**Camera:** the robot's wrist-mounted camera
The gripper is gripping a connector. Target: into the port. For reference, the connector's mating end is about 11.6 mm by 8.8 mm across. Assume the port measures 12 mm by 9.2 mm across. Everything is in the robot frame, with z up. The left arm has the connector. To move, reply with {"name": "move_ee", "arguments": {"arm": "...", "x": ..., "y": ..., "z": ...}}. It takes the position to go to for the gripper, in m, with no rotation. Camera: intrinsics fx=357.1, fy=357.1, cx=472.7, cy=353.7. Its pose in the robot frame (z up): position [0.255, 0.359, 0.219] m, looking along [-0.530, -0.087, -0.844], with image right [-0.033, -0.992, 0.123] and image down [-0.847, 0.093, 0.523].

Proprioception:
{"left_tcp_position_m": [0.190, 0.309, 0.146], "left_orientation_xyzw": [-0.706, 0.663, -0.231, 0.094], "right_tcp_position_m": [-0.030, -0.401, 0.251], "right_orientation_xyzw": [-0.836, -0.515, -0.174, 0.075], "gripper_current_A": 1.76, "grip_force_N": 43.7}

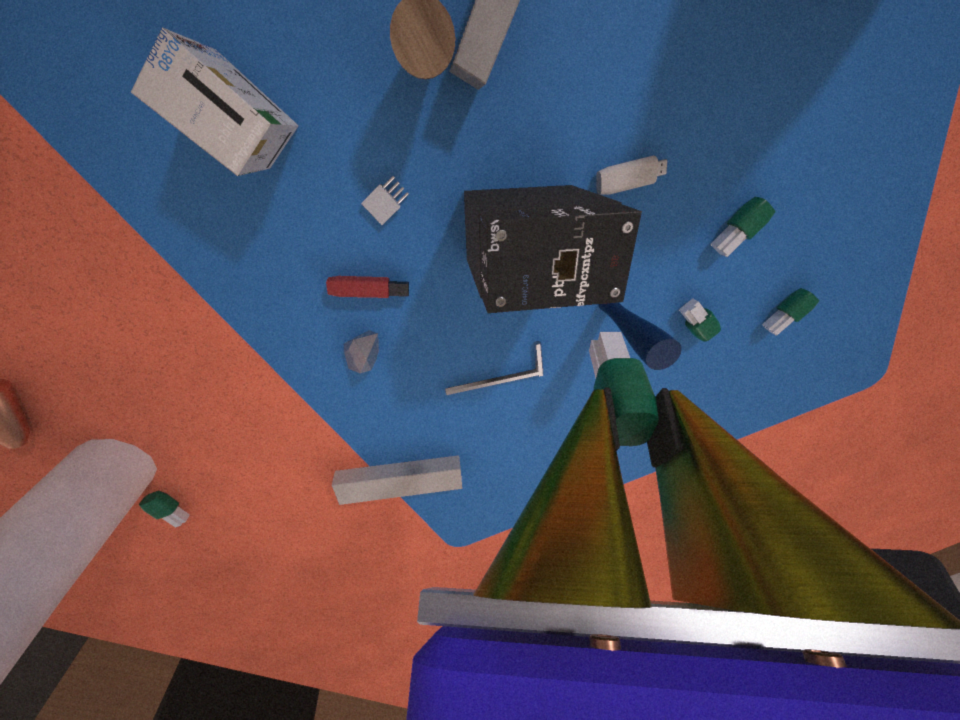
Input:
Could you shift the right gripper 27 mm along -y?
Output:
{"name": "move_ee", "arguments": {"arm": "right", "x": -0.030, "y": -0.428, "z": 0.251}}
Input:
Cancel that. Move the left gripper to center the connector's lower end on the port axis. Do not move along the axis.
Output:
{"name": "move_ee", "arguments": {"arm": "left", "x": 0.204, "y": 0.310, "z": 0.146}}
